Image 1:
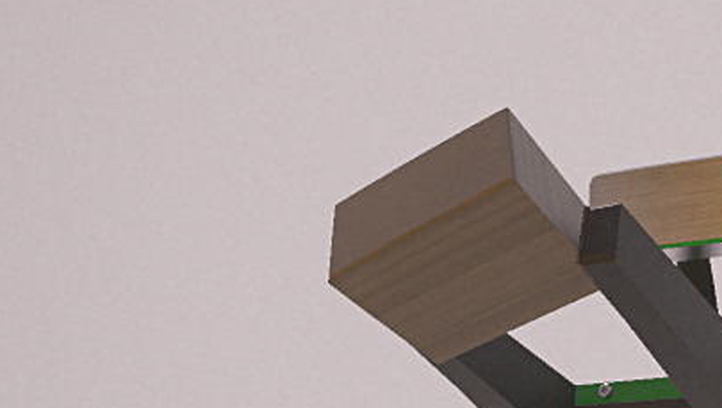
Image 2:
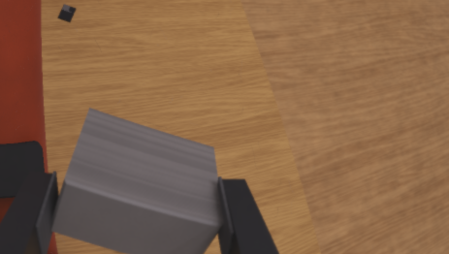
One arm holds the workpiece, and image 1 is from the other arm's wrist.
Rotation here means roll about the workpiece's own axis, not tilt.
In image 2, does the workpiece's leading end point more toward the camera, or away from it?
Away

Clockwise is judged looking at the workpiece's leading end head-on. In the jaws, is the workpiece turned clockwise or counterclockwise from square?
Counterclockwise

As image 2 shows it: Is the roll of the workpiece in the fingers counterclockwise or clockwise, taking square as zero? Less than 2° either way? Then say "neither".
Clockwise

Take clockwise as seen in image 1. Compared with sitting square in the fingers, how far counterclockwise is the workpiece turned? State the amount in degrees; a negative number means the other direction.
+17
